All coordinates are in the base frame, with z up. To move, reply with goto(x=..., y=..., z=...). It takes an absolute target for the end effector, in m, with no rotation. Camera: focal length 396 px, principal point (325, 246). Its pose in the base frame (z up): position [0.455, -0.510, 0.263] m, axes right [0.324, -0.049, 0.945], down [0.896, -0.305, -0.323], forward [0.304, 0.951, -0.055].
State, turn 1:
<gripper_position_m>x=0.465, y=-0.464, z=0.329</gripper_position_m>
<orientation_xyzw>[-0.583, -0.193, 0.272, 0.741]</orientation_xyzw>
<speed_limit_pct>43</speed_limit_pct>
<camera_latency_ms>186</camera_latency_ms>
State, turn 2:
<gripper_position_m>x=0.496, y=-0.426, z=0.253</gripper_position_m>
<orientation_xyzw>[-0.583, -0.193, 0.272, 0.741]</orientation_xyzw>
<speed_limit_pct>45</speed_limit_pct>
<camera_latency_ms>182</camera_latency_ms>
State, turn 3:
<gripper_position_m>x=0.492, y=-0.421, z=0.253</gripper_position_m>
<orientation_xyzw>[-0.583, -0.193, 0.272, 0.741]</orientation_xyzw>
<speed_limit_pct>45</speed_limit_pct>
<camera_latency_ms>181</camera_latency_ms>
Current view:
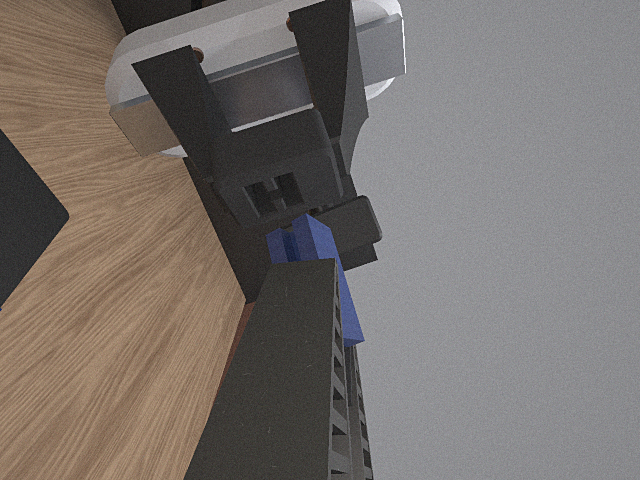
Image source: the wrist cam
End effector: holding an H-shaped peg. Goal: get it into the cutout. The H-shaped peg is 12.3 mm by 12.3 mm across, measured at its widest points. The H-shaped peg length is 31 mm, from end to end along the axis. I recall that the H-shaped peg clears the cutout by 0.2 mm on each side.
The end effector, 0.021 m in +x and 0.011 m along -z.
goto(x=0.513, y=-0.421, z=0.242)

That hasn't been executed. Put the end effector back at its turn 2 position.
goto(x=0.496, y=-0.426, z=0.253)
